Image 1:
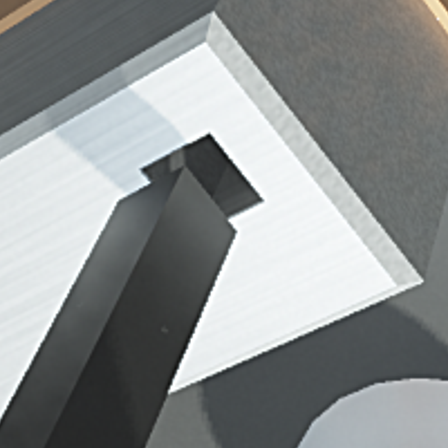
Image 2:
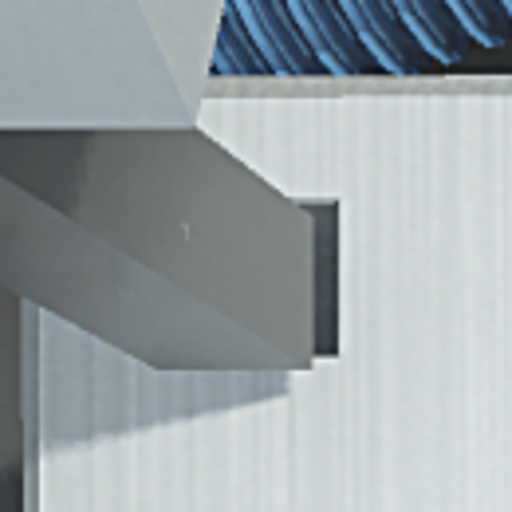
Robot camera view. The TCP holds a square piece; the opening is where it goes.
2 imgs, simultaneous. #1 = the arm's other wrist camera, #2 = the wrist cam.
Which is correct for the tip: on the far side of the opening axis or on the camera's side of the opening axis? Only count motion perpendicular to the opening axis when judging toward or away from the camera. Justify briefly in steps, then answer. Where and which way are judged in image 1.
Image 1: tip at (178, 214), opening at (201, 185)
Image 2: tip at (237, 295), opening at (259, 278)
Let g be the gap along the axis, d the offset away from image 1's camera, and s the offset to the right in image 1
s ≈ -0.8 mm
In image 1 it looks 3.5 mm out along the axis: 0.61 g + 0.79 d = 3.5
In image 2 it looks 0.4 mm out along the axis: 0.39 g - 0.84 d - 0.38 s = 0.4
Solving: g = 3.7 mm, d = 1.6 mm
Final answer: Far side
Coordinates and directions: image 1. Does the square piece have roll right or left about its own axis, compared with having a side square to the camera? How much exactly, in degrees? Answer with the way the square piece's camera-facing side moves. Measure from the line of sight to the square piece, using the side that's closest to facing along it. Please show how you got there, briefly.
Across its tip, its midline runs from (151, 181) to (204, 246)
Square to the camera, that would run from (138, 194) to (218, 233)
So it's rolled about 31° right
Final answer: Right, 31 degrees
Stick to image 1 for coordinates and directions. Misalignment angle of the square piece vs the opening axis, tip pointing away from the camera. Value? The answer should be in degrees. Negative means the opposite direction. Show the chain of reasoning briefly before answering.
Tip at (178, 214)
30 mm back along its center line: (78, 419)
If it were straight, that would be at (78, 419)
The difference has a component of 0.0 px away from the camera
At about 8.54 px/mm, that's 0.0 / 8.54 = 0.0 mm
Its rear end leans asin(0.0 / 30) = 0° that way
Final answer: 0
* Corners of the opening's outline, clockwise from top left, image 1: (141, 169), (209, 133), (263, 201), (194, 235)
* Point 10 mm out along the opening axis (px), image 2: (193, 233)
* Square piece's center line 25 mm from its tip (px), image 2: (46, 170)
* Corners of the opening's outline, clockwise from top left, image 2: (181, 201), (336, 200), (337, 355), (182, 356)
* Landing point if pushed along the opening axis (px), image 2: (261, 310)
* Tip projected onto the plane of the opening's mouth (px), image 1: (188, 193)
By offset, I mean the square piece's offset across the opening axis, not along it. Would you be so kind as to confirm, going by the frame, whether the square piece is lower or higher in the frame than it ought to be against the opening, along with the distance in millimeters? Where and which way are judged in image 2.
Lower, 1.8 mm
